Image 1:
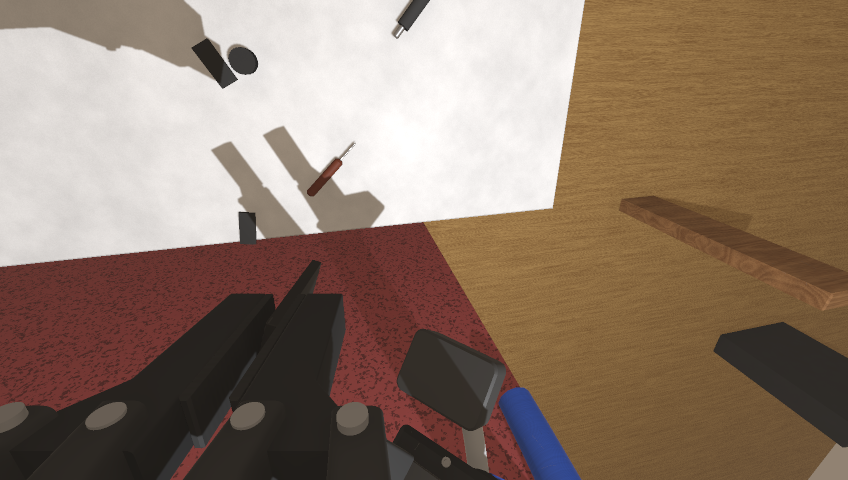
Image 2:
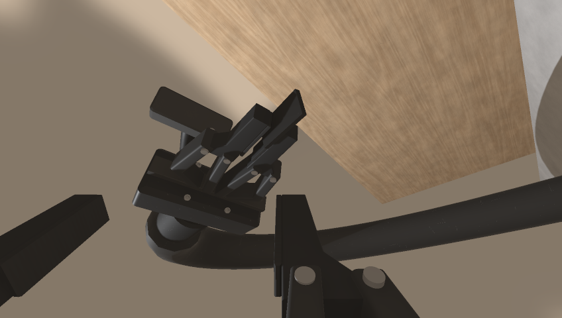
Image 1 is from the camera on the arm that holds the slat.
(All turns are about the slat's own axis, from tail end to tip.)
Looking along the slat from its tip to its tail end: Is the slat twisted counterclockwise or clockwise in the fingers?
counterclockwise
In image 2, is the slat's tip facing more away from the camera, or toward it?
toward
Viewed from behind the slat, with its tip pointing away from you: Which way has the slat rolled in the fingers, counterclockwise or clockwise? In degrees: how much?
20 deg clockwise
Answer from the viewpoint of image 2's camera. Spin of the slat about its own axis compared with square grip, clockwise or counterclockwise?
counterclockwise
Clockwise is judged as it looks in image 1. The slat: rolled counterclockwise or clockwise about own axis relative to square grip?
clockwise
